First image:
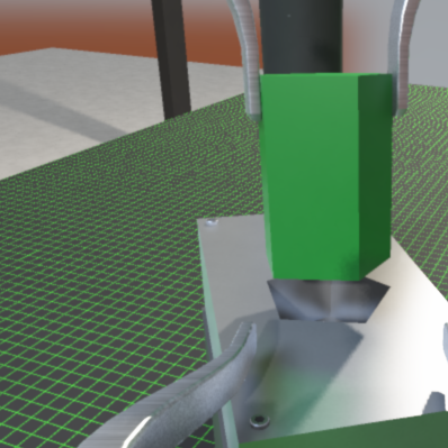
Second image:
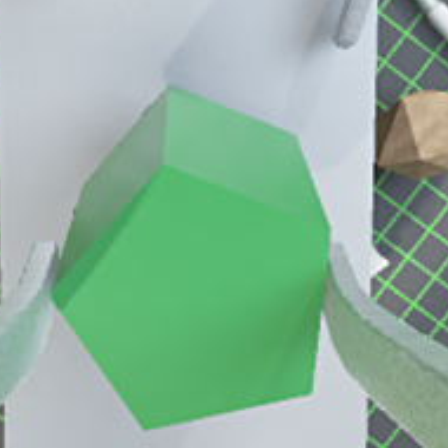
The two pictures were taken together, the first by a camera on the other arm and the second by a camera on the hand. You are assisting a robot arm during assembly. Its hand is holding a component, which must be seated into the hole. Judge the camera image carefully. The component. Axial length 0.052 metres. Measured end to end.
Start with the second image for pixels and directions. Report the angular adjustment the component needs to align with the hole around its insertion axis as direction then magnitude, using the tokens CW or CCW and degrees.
CCW 4

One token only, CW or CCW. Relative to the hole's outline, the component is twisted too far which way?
CW

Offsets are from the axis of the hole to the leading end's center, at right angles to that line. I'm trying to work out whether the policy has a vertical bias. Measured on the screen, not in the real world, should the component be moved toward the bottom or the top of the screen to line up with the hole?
Bottom

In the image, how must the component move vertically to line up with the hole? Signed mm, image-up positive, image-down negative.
-5.6 mm

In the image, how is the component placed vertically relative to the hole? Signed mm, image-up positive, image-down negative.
+5.6 mm

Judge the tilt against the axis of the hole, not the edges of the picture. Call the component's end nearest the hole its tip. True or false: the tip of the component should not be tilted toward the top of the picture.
True

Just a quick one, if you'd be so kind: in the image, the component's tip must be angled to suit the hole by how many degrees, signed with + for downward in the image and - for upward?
+9°

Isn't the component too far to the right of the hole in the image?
Yes

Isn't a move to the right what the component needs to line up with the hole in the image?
No
